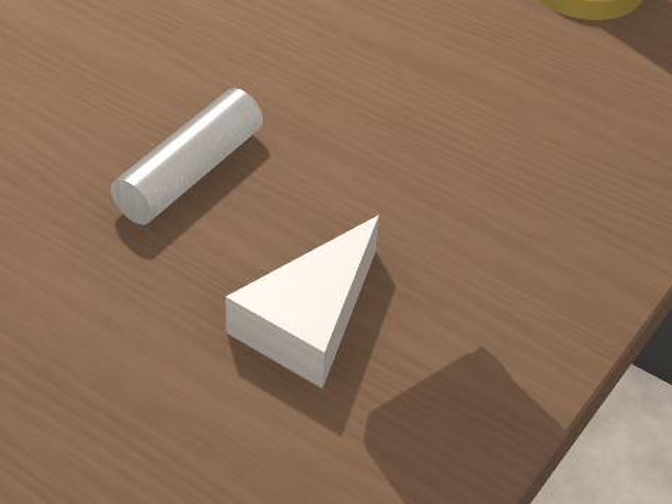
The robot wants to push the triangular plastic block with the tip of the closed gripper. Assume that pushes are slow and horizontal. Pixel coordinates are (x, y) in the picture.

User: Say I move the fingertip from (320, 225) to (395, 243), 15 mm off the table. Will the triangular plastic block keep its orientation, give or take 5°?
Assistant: No.

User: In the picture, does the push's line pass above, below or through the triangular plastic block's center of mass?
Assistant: Above it

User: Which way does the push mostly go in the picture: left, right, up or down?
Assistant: right
